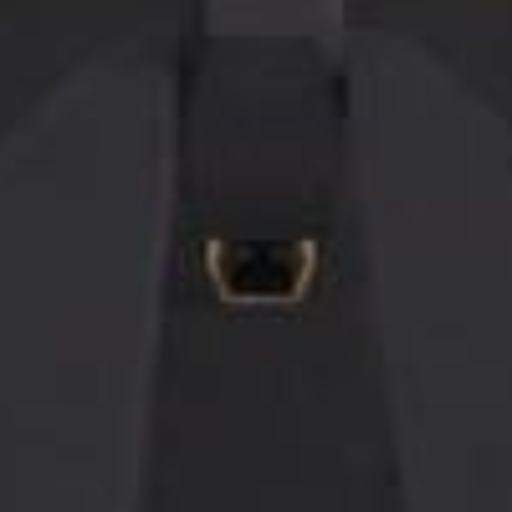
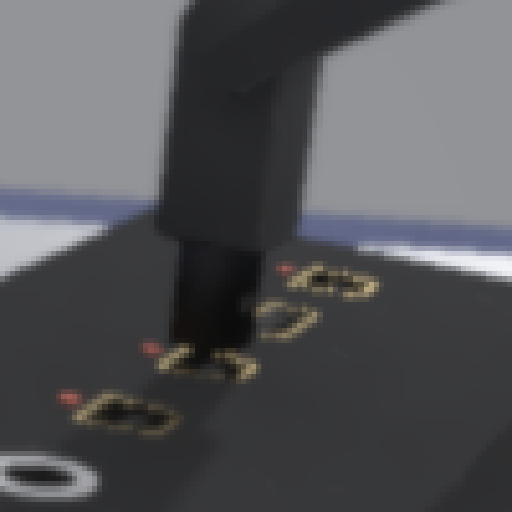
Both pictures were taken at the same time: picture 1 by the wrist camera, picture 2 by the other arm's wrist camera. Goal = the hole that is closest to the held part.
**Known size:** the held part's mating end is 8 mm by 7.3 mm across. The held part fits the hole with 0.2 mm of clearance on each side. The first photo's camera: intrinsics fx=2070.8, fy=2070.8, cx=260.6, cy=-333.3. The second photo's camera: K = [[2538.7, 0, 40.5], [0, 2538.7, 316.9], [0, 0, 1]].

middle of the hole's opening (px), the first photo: (261, 258)
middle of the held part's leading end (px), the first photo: (261, 246)
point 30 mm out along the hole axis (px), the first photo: (261, 84)
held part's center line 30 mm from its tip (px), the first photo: (261, 68)
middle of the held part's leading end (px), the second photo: (212, 343)
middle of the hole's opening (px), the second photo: (209, 365)
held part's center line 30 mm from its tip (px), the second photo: (248, 67)
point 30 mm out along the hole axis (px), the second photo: (245, 89)
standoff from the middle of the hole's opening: 2 mm
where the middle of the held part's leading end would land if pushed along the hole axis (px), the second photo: (209, 365)
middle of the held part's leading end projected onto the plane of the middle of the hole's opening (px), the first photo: (261, 258)
